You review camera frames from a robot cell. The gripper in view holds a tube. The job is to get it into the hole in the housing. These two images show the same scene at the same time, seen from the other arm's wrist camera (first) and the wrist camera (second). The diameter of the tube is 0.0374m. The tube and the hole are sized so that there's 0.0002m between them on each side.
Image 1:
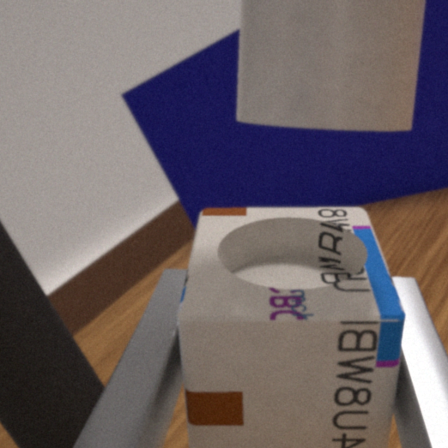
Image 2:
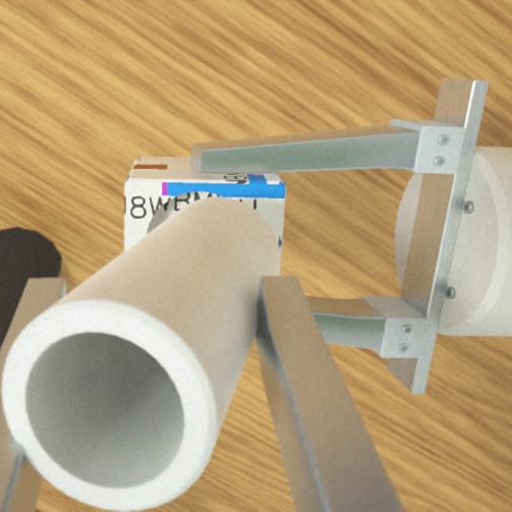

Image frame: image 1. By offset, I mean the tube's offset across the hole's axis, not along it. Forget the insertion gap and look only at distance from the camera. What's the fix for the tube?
Move it away from the camera.

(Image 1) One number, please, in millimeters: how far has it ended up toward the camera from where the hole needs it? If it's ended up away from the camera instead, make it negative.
+4.9 mm

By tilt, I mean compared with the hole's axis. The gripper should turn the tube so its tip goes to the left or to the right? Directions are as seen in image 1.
So the tip goes to the right.

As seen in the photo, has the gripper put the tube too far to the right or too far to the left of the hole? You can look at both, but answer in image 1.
It has put it too far to the right.

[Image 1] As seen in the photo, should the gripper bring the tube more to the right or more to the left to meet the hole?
It should bring it more to the left.

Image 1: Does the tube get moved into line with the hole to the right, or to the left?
left

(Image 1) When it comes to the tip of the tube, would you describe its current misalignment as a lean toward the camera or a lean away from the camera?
Toward
